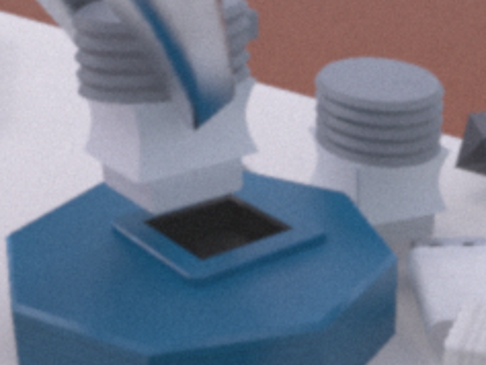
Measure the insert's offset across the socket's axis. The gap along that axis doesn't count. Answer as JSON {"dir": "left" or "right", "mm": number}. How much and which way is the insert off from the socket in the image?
{"dir": "left", "mm": 11}
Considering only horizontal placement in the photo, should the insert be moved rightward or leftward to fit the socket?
It should be moved rightward.
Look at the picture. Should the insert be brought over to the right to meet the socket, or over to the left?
right
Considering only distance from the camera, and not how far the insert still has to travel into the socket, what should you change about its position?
Move it closer to the camera
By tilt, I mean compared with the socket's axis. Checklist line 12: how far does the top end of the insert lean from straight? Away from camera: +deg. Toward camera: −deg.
1.9°
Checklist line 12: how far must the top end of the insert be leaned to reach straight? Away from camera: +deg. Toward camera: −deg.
-1.9°
